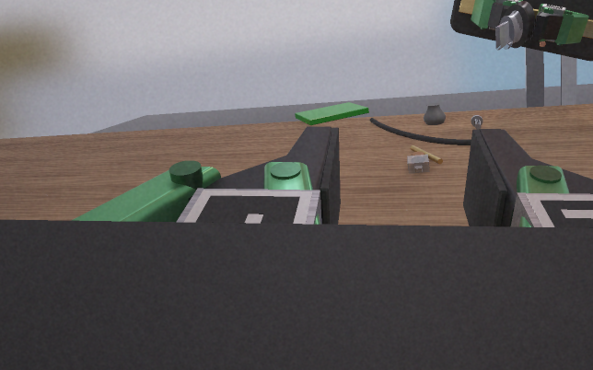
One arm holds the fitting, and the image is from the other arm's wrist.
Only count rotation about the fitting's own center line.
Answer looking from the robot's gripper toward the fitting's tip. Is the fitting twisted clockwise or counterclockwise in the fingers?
Clockwise
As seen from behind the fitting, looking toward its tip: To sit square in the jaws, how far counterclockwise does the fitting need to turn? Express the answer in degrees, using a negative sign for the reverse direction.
15.7
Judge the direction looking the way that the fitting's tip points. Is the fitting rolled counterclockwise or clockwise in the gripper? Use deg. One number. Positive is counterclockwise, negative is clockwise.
-15.7
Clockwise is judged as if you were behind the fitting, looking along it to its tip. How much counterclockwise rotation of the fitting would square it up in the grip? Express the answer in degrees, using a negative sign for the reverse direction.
15.7
